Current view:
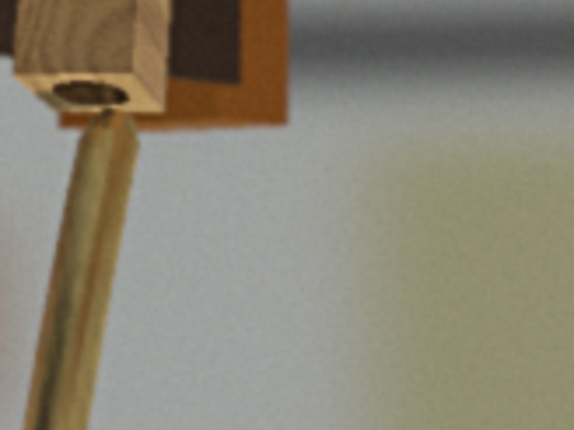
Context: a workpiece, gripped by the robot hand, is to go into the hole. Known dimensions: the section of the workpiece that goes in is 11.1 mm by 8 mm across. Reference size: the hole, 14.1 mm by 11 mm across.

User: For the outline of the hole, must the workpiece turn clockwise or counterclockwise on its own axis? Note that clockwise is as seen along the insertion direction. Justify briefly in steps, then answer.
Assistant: Across its leading end, its midline runs from [99, 111] to [128, 120]
Matched to the hole, that would run from [98, 114] to [129, 117]
So it's rolled about 38° clockwise
Answer: counterclockwise

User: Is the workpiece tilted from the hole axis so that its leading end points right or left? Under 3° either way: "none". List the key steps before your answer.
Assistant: Leading end at [114, 116]
30 mm back along its center line: [75, 314]
If it were straight, that would be at [105, 319]
The difference has a component of 31.0 px left
At about 6.99 px/mm, that's 31.0 / 6.99 = 4.4 mm
Its rear end leans asin(4.4 / 30) = 8° that way, so its leading end points right
Answer: right

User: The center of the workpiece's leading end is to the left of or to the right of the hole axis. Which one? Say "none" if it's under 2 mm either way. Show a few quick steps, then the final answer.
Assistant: Leading end at [114, 116], hole at [91, 94]
Gap along the axis ≈ 3.2 mm
Pushed straight in, it lands at [115, 95]
Its miss has a component of 24.3 px right
Scale that way ≈ 6.7 px/mm
Offset = 24.3 / 6.7 = 3.6 mm
Answer: right

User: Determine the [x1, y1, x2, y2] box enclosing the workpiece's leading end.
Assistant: [96, 108, 132, 123]

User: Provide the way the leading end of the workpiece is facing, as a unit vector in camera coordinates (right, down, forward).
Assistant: [0.12, -0.94, 0.33]

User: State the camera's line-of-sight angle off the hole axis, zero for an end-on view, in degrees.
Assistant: 75°

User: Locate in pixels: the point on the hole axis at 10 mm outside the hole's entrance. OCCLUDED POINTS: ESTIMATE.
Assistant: [87, 160]
